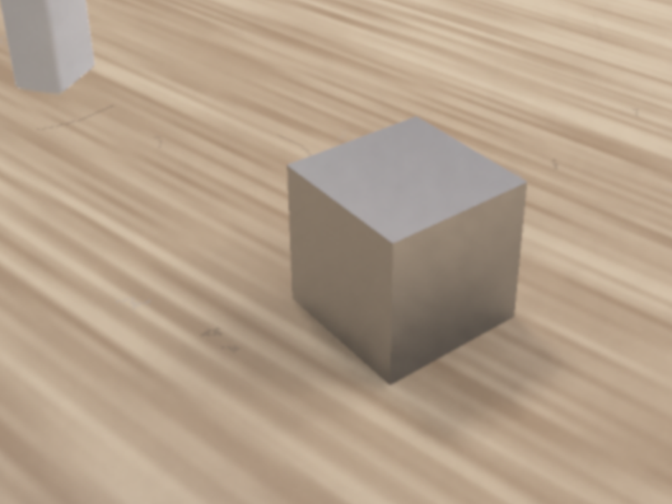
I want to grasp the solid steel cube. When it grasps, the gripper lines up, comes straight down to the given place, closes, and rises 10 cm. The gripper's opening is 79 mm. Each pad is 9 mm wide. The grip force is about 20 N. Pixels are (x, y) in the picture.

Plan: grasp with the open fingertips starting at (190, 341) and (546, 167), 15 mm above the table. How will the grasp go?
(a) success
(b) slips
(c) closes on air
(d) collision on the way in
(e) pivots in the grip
a
